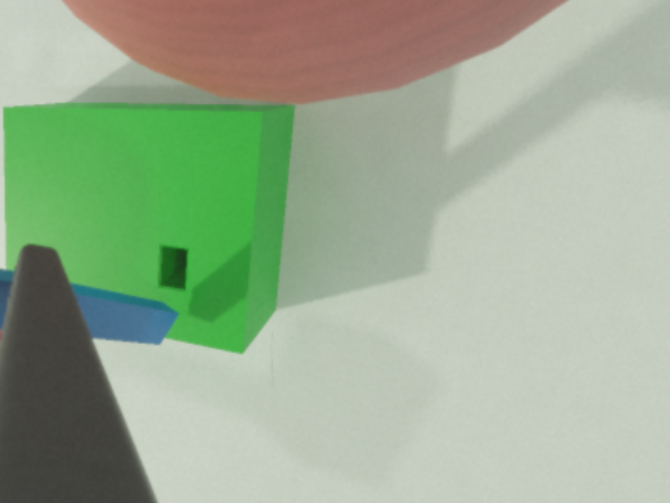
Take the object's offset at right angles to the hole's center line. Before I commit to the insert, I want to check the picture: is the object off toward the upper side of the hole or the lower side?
It's off toward the lower side in the picture.

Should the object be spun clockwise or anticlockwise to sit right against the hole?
anticlockwise

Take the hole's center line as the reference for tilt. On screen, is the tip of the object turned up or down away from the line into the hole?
down

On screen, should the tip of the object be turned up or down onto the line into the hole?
up

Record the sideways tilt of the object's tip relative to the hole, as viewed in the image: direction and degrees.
Right, 8°
